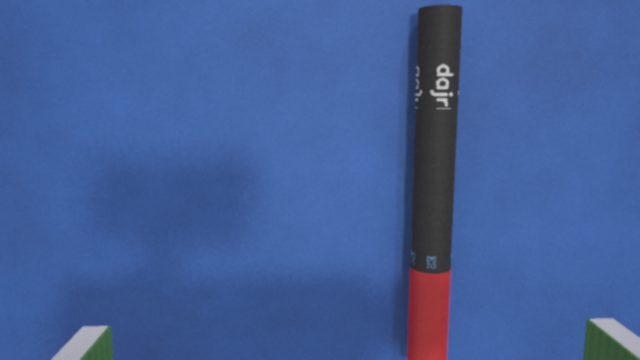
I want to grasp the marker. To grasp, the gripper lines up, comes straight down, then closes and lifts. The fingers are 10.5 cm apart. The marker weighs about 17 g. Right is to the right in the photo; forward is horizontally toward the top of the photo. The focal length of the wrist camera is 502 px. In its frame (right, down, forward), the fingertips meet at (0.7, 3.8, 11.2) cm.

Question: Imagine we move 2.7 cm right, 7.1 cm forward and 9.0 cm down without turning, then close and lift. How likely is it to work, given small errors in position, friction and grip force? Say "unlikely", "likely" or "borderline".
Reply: likely
